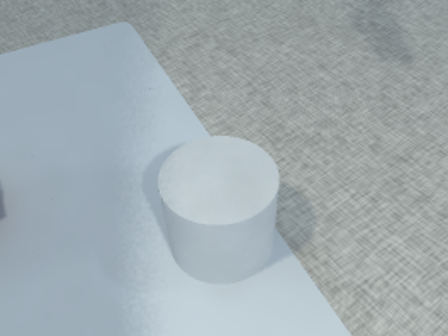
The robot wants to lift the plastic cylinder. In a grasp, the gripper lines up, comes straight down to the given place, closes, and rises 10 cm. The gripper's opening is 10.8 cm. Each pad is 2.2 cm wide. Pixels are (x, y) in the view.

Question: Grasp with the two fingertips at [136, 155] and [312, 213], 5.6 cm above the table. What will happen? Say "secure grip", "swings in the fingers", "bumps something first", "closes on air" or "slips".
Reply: secure grip
